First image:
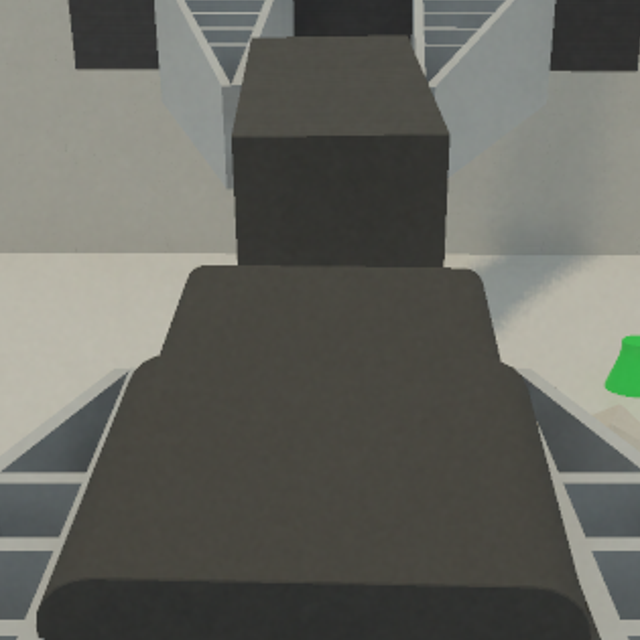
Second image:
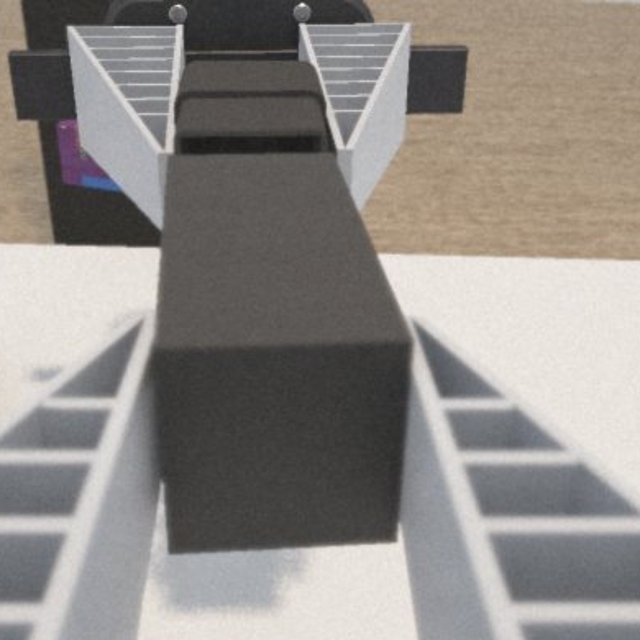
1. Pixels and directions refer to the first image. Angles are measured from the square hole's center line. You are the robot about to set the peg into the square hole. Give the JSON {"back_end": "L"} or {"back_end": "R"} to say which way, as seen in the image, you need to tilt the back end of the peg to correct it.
{"back_end": "R"}
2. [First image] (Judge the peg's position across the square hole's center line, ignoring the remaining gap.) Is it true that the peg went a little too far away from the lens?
No
